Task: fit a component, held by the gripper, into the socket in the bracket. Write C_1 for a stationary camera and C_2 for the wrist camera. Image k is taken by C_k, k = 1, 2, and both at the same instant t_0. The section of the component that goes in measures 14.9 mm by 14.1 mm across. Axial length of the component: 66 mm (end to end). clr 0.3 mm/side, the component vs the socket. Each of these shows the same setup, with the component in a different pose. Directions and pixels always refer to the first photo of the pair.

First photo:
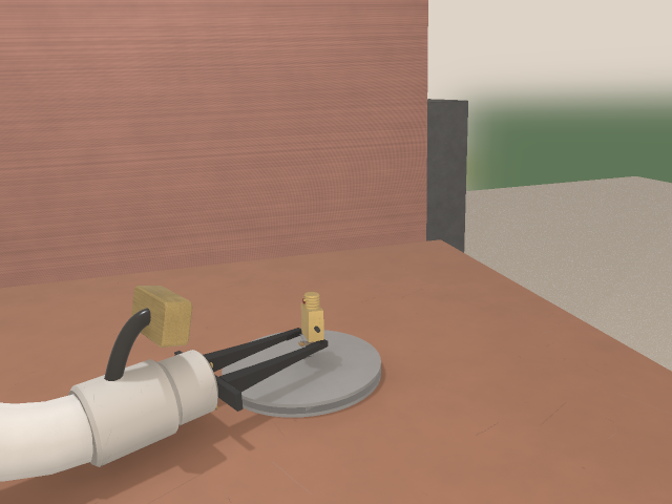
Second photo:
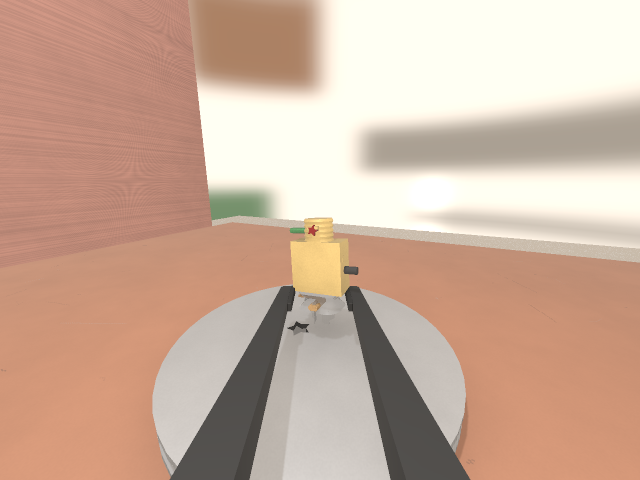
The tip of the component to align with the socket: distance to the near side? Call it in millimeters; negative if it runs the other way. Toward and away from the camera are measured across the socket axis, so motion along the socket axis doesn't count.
-13
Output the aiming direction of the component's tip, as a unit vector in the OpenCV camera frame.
[0.00, 0.98, 0.20]
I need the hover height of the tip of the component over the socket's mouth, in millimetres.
7 mm

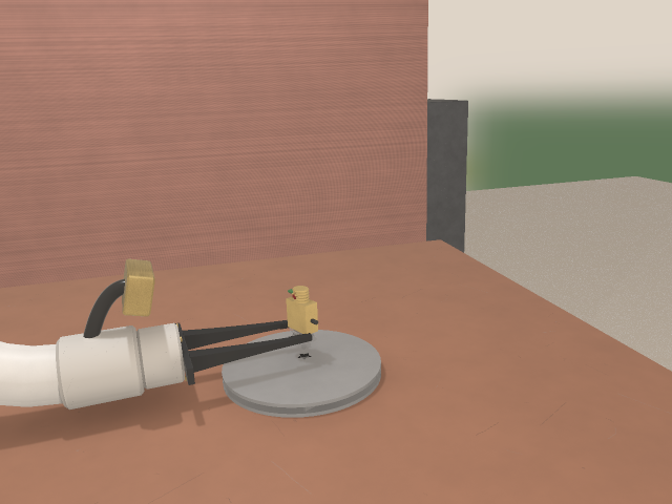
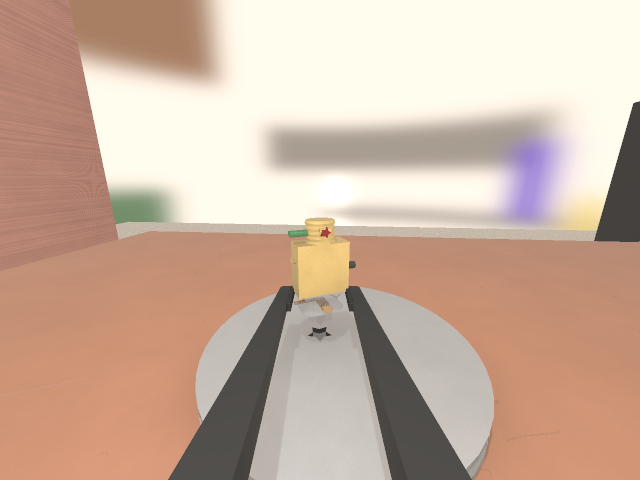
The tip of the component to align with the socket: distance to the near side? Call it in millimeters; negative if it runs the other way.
0
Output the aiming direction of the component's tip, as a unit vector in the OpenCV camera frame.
[0.03, 0.96, 0.28]
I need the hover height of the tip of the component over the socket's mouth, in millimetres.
11 mm

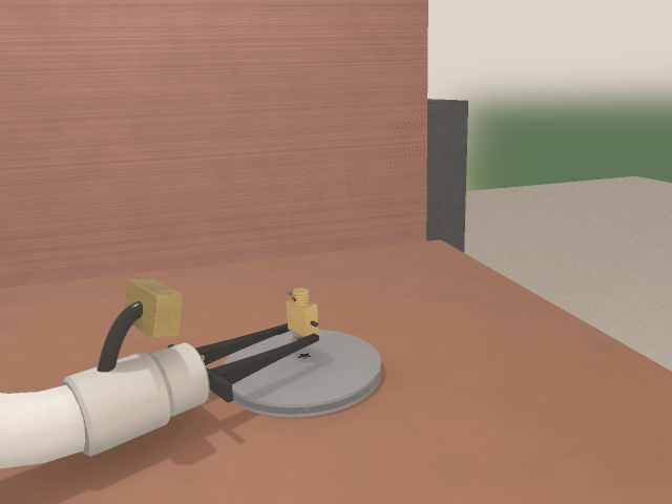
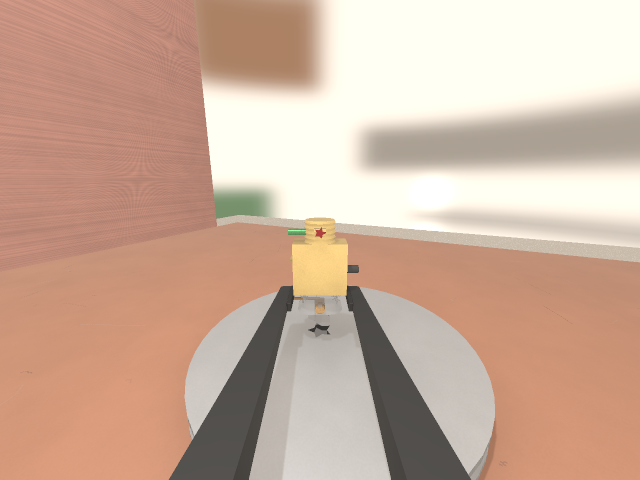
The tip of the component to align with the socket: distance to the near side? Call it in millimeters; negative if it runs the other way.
0
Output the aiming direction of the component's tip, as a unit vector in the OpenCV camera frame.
[0.03, 0.96, 0.28]
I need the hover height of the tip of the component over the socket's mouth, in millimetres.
8 mm

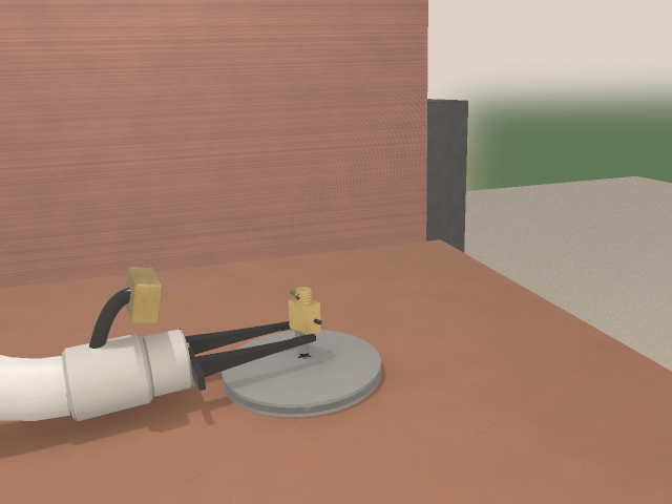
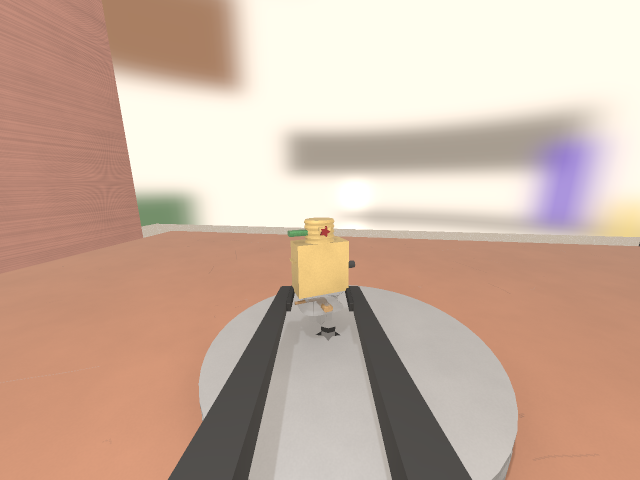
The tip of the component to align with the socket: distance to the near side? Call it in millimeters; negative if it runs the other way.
6
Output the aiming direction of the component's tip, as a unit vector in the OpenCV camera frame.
[0.02, 0.96, 0.27]
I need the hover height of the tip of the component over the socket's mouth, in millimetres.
7 mm

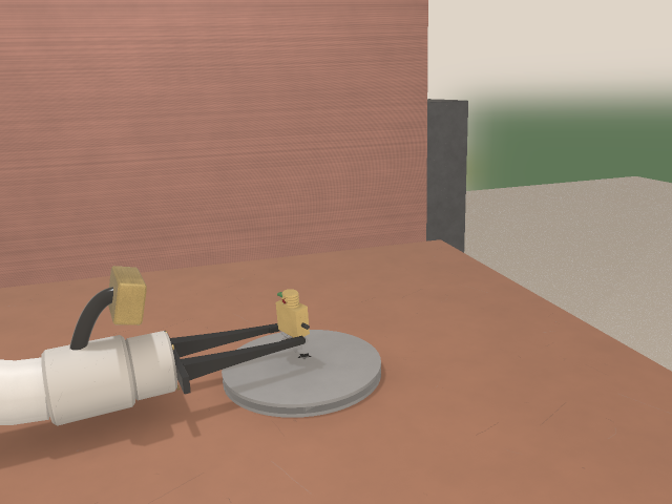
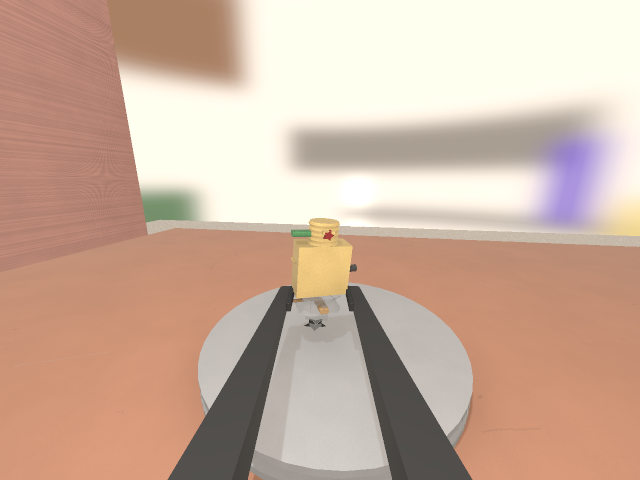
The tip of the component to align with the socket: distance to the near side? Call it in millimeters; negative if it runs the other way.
-4
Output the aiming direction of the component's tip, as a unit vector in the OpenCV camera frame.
[0.05, 0.93, 0.37]
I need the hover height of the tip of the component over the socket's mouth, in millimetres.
11 mm

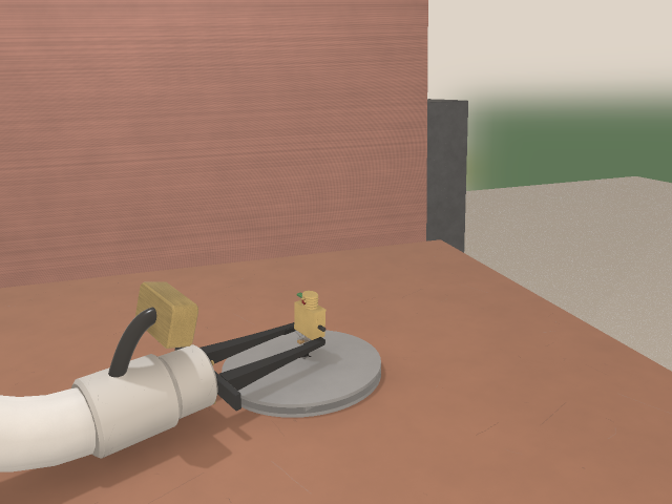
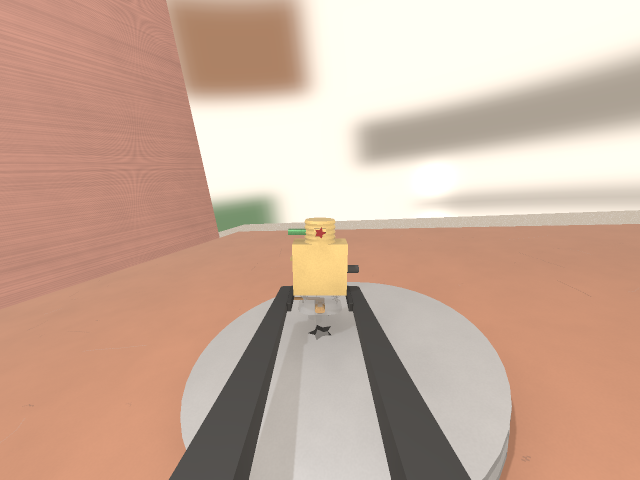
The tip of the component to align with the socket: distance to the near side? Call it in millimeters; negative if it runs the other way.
4
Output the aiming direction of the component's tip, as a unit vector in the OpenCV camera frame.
[-0.04, 0.93, 0.37]
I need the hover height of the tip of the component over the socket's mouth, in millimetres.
5 mm
